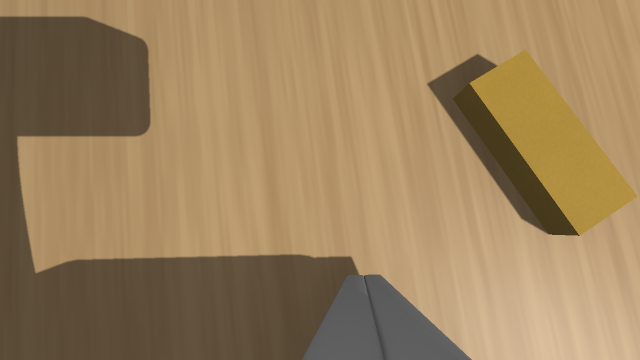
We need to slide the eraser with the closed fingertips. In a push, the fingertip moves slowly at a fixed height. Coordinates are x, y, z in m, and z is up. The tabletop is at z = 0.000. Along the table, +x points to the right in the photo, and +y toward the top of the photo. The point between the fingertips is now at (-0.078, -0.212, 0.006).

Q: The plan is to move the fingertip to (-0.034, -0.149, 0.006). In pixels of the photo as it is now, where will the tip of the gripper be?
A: (495, 80)

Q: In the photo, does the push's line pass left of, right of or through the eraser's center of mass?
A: Left of it

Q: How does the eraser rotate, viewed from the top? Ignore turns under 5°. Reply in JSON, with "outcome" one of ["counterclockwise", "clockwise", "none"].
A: {"outcome": "clockwise"}
